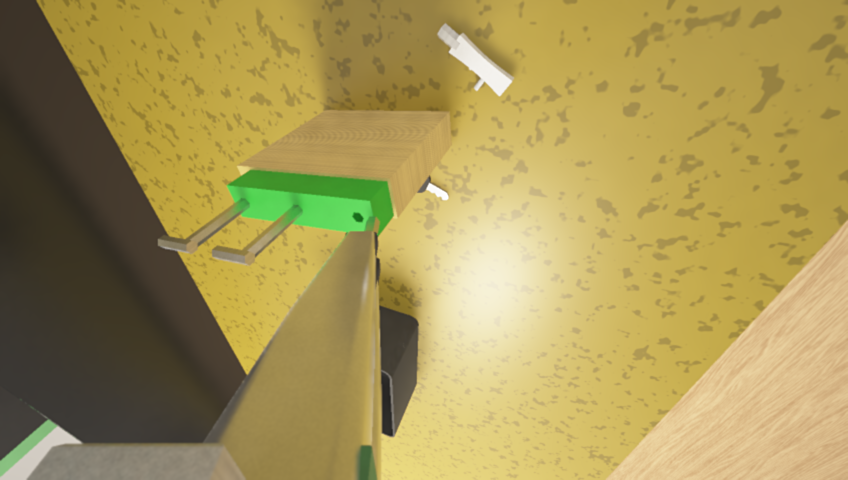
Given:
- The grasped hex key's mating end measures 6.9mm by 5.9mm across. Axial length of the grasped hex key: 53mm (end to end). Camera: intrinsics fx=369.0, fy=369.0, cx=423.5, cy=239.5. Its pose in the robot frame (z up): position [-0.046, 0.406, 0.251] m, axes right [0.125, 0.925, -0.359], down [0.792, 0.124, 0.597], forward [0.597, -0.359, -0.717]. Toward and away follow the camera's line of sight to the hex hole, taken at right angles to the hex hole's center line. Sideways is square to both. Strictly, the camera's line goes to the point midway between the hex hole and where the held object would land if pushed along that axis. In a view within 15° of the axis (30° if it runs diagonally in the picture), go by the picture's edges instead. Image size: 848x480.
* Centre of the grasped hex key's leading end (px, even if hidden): x=373, y=221
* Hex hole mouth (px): x=357, y=217
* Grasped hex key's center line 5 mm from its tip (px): x=371, y=226
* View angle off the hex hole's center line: 47.3°
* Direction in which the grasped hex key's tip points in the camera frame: [0.00, -0.58, 0.81]
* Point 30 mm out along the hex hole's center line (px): x=325, y=253
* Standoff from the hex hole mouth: 1 mm
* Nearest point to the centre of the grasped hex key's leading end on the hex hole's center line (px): x=356, y=218
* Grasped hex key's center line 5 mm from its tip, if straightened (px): x=368, y=226
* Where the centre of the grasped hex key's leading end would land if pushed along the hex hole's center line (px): x=374, y=219

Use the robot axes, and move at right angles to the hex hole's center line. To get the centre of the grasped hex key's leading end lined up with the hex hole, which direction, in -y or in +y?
-y

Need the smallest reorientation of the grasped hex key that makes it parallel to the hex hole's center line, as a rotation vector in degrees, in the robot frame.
[21, 1, 0]

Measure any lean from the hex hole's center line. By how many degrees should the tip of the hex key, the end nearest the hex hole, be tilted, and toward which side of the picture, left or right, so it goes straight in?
14.2° to the right

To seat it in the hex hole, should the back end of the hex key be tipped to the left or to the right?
left

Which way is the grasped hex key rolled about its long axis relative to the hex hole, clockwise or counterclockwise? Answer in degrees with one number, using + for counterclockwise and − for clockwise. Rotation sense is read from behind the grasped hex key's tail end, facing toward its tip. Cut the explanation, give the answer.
-6.3

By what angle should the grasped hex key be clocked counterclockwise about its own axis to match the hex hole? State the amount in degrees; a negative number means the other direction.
6.3

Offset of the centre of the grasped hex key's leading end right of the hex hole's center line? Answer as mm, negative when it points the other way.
7

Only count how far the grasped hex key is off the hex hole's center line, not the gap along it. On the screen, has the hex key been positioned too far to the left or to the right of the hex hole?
It has been positioned too far to the right.

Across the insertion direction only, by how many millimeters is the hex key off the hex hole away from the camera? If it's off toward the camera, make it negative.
-6 mm

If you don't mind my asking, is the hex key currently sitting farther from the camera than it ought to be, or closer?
closer

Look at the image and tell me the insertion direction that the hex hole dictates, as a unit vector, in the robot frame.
[0.00, 0.00, -1.00]
